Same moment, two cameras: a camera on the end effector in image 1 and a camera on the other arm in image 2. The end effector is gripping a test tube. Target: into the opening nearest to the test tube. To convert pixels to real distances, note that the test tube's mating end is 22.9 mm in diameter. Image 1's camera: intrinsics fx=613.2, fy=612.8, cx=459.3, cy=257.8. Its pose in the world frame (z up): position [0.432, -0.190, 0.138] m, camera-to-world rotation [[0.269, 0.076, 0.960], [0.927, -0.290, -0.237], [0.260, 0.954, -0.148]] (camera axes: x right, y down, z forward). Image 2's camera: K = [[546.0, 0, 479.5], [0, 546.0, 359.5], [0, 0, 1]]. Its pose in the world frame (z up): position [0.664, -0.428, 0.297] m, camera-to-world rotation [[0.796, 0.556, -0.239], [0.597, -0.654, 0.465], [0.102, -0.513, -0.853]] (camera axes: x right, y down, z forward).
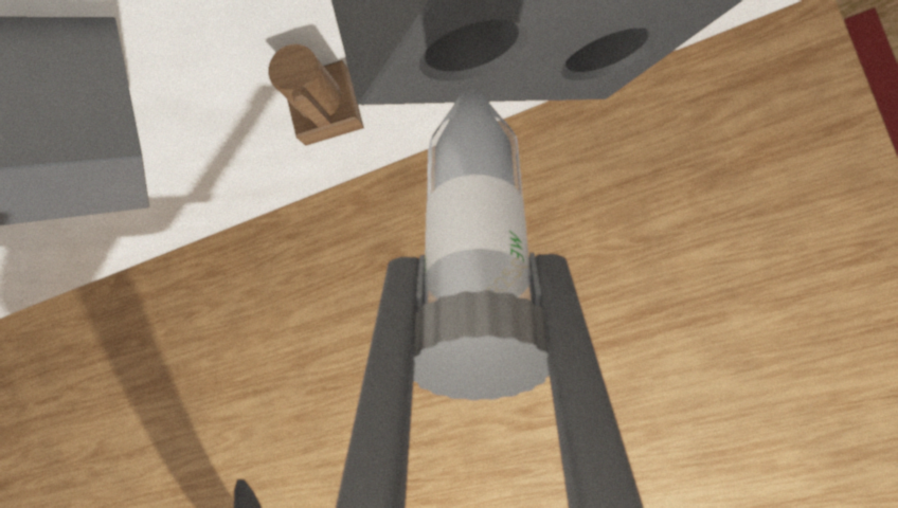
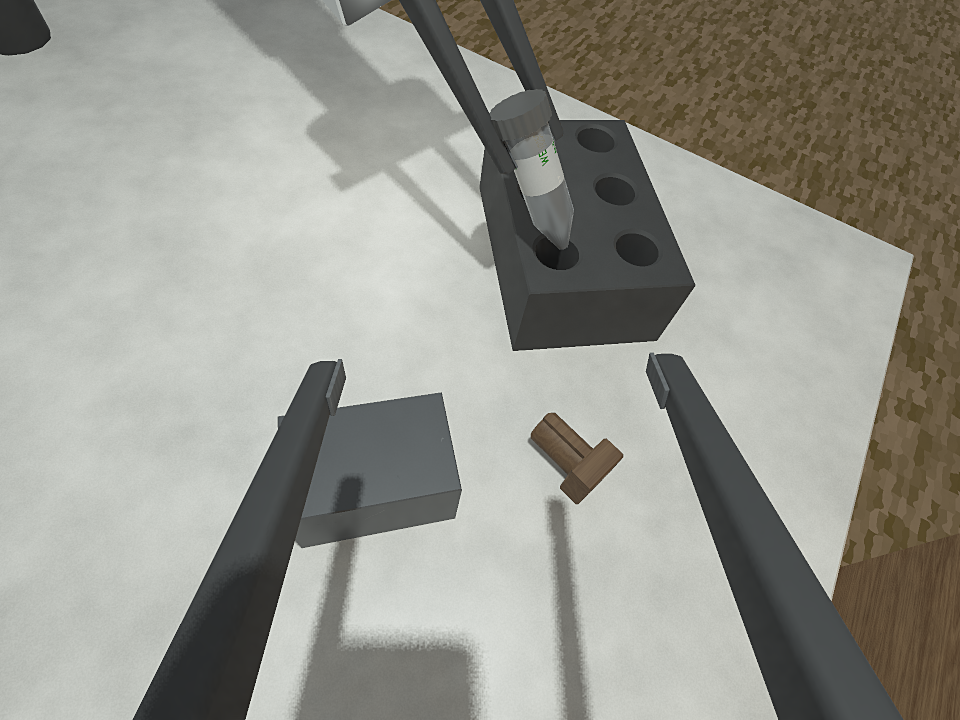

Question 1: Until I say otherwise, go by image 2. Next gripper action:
Tilt the test tube's back end 30 degrees right and 5 degrees towards the camera, pivoting on its leading end. Move the test tube 2.2 mm left and 5.4 mm away from the camera. Then slide it straight in.

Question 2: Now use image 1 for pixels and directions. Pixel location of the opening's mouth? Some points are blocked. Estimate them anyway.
[473, 52]

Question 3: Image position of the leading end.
[471, 96]

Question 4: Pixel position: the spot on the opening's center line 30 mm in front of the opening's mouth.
[503, 155]

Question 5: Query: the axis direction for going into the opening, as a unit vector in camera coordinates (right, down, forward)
[-0.26, -0.95, 0.15]

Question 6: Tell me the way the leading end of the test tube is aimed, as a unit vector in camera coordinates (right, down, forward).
[-0.01, -0.81, 0.59]

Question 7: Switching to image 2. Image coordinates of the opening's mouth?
[557, 250]

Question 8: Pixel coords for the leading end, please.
[563, 246]

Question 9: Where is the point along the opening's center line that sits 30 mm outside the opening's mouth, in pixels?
[570, 212]

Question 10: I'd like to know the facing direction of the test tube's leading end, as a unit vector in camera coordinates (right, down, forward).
[0.36, 0.66, 0.65]

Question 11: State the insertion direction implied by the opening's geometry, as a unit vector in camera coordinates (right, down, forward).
[-0.10, 0.51, 0.85]

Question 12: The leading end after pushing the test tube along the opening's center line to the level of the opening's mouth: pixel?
[559, 258]

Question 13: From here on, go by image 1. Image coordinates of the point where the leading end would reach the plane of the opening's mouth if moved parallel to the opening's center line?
[462, 64]

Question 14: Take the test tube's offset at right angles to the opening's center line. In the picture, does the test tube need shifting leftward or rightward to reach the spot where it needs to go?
It needs shifting rightward.

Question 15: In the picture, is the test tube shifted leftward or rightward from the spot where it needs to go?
It's shifted leftward.
